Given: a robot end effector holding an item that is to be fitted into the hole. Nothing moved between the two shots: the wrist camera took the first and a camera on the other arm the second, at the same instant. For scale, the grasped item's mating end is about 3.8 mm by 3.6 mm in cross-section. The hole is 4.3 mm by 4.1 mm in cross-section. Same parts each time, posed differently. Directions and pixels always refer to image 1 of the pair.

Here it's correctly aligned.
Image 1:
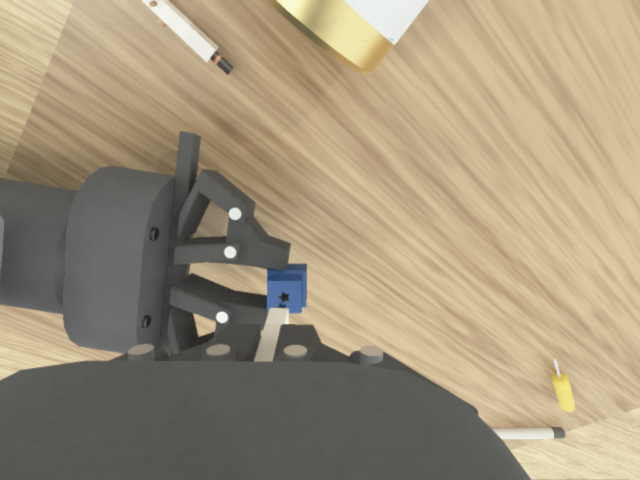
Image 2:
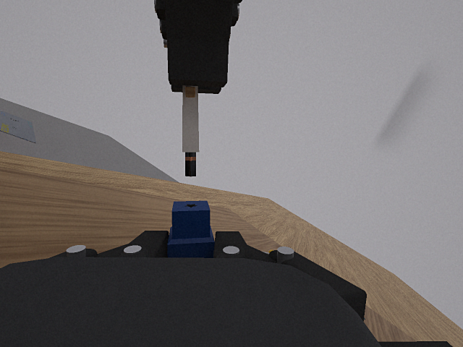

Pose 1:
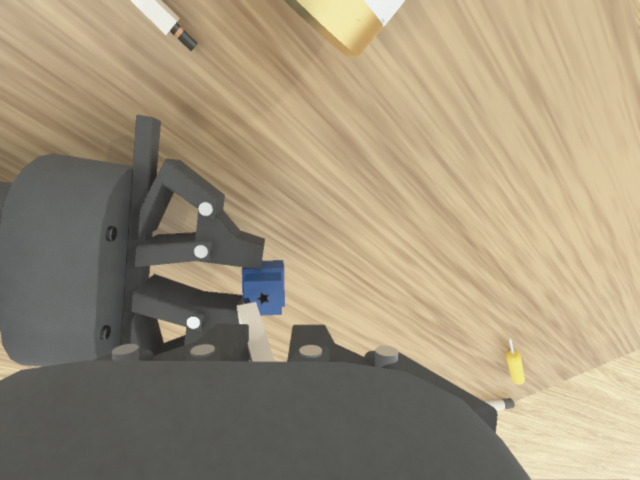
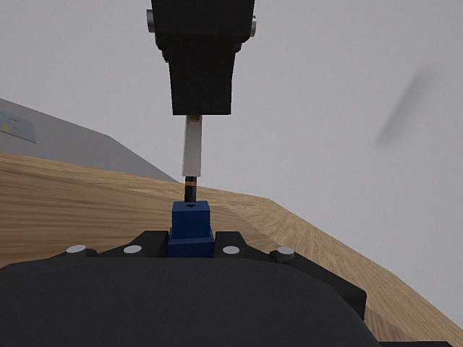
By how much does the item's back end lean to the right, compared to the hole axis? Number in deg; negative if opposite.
10

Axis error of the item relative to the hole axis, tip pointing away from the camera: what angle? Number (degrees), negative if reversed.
-2

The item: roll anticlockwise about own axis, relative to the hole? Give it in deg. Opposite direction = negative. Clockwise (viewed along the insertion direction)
5
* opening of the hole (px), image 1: (263, 298)
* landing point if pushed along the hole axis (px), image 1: (244, 298)
